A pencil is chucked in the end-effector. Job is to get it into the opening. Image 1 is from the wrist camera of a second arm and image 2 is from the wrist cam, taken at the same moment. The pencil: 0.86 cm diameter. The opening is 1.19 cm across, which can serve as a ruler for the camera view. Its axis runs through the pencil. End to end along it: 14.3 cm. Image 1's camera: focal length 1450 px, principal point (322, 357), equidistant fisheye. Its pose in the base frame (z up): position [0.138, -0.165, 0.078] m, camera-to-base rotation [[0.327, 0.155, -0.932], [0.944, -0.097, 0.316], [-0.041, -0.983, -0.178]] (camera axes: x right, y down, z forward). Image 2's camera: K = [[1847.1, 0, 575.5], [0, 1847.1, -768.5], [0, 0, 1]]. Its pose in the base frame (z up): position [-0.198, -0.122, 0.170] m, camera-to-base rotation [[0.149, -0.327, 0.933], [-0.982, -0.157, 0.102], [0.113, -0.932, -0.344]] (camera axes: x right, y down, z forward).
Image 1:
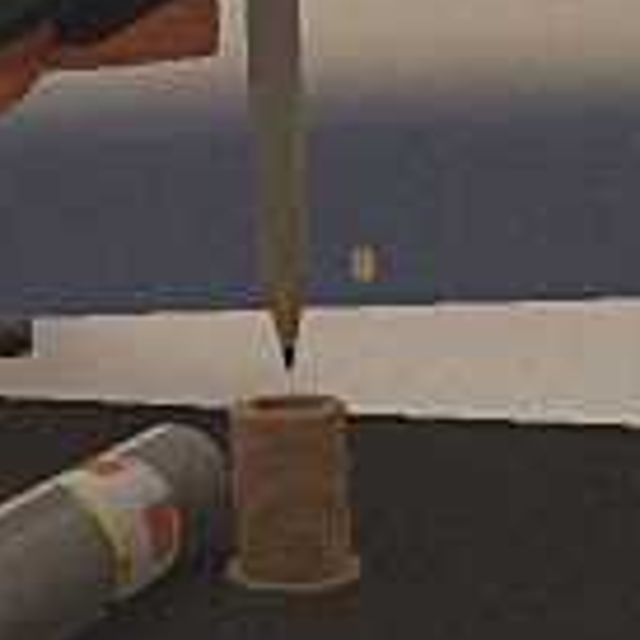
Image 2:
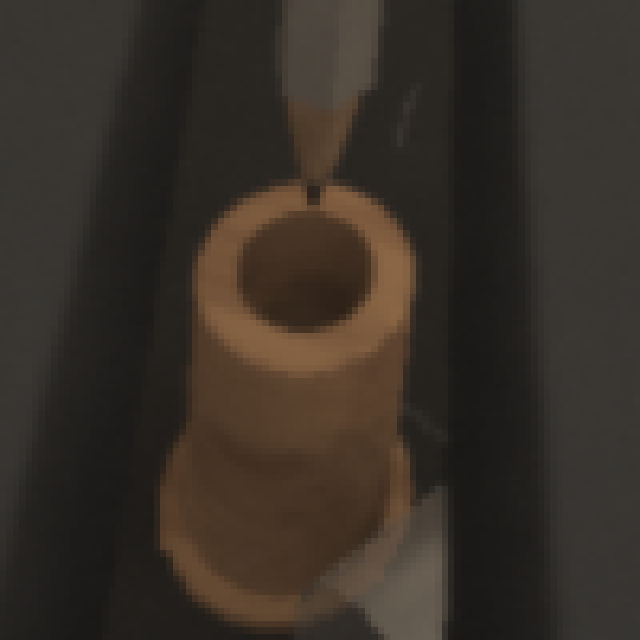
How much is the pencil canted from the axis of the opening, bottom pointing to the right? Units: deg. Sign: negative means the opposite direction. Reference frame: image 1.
0
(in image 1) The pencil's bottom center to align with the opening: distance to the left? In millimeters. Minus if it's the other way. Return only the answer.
+0.6
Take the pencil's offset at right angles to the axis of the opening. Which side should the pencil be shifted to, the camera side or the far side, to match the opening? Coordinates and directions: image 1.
The far side, 1.4 mm.
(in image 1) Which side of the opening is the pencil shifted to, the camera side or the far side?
The camera side, 1.4 mm.
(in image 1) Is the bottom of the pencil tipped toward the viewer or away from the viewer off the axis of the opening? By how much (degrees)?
0 deg
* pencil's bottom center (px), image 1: (289, 370)
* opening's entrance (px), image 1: (287, 404)
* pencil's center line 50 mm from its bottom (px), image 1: (274, 54)
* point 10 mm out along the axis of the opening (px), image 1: (284, 343)
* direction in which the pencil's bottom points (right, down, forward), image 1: [0.05, 0.98, 0.17]
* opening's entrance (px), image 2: (306, 269)
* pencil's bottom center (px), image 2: (313, 203)
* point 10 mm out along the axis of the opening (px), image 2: (313, 182)
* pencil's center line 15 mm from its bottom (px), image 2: (325, 69)
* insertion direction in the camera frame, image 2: [-0.11, 0.93, 0.34]
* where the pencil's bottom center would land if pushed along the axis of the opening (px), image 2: (309, 254)
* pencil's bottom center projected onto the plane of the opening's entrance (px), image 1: (291, 406)
